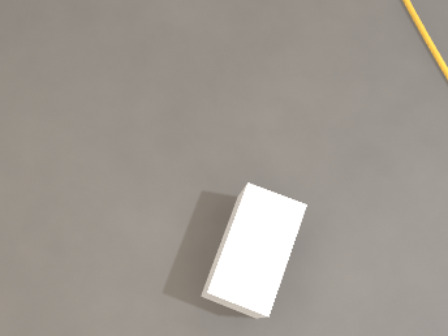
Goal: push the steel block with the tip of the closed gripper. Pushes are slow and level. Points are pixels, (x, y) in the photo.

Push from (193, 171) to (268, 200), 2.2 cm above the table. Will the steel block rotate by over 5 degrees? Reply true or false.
true
